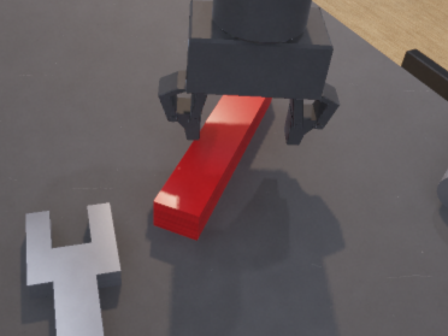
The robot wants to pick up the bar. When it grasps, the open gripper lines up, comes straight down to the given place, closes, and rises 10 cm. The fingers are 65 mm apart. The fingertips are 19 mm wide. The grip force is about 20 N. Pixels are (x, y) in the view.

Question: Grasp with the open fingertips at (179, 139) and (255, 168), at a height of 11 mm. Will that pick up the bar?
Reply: Yes.
